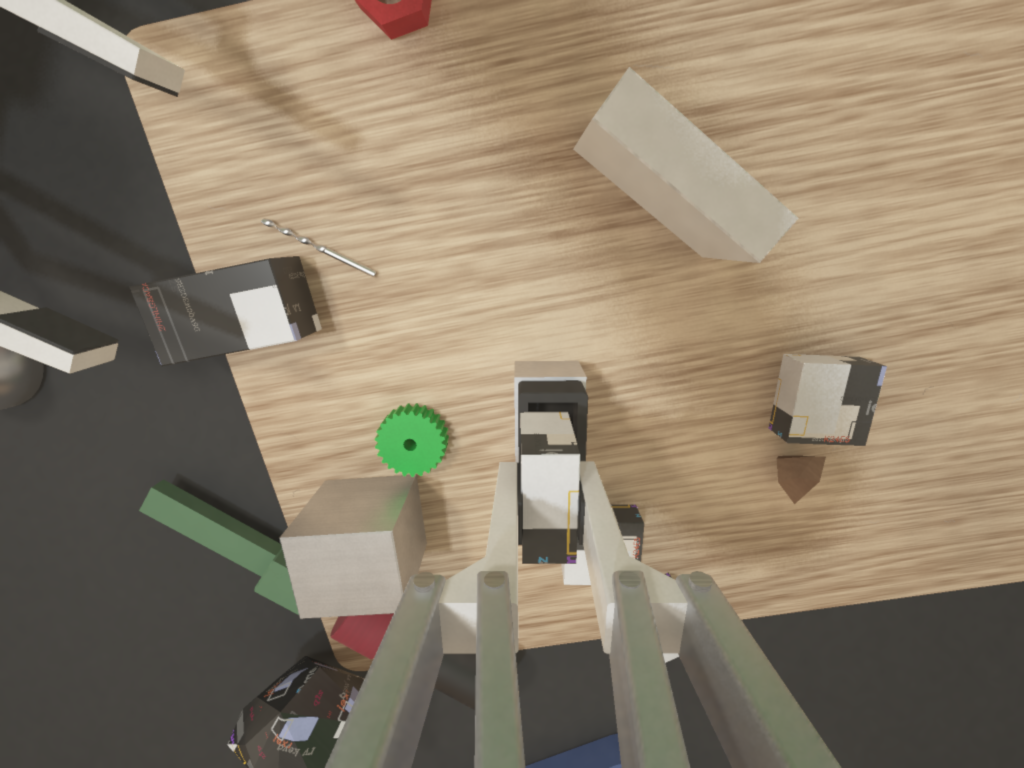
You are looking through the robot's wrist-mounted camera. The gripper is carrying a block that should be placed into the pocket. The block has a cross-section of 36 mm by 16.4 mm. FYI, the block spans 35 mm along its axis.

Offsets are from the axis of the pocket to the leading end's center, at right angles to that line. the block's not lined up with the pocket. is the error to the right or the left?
to the left

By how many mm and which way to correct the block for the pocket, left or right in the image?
4 mm right

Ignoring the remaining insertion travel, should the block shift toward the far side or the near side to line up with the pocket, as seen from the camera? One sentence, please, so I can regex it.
It should shift toward the far side.
